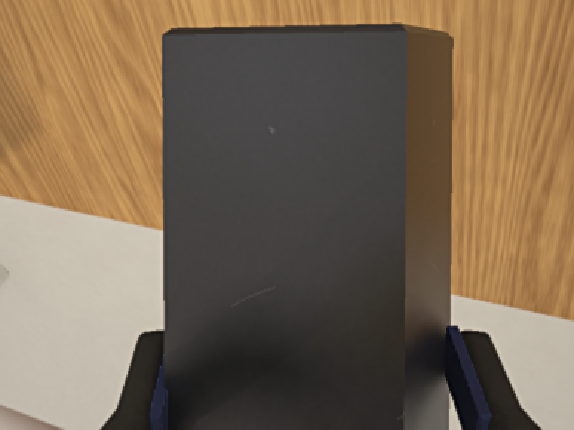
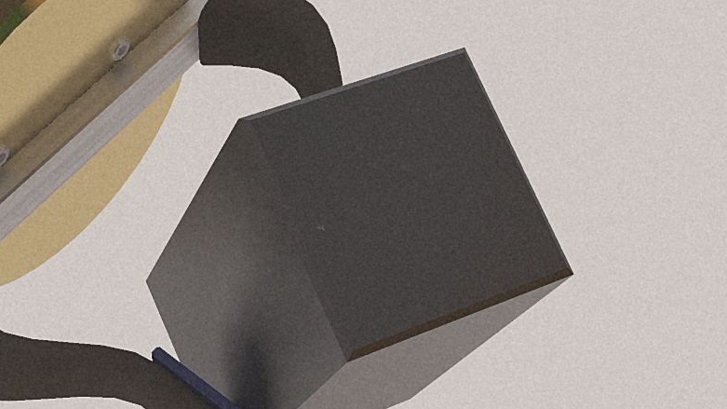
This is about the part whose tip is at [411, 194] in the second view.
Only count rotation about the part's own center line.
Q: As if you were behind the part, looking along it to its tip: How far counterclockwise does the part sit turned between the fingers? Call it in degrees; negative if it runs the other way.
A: 25
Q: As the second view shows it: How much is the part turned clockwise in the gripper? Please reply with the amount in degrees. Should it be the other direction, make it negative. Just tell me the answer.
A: 25
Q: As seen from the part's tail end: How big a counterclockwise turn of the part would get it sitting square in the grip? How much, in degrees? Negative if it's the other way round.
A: -25
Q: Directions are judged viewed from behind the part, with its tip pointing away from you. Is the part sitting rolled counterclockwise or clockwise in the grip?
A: counterclockwise
